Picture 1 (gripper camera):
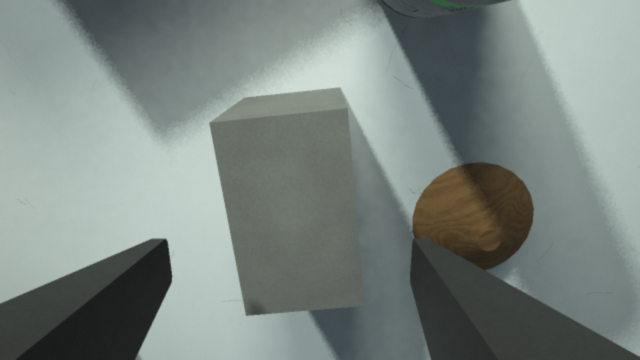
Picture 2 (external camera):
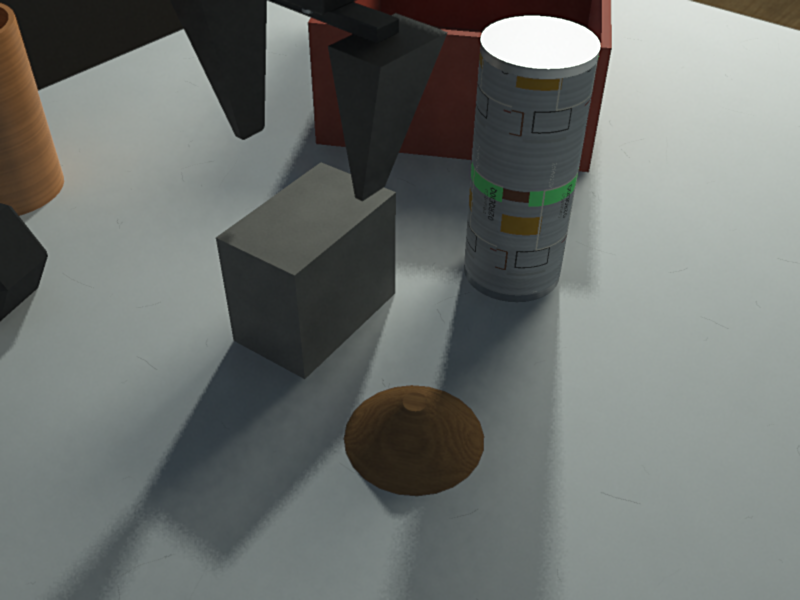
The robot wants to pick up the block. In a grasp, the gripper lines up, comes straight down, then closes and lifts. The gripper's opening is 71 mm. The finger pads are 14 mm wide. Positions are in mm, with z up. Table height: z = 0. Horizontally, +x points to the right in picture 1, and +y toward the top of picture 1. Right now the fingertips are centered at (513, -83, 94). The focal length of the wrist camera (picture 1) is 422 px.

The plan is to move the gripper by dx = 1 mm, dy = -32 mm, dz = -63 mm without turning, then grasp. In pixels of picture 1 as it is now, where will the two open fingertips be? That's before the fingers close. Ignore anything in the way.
(228, 253) and (382, 253)

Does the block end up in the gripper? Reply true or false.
true
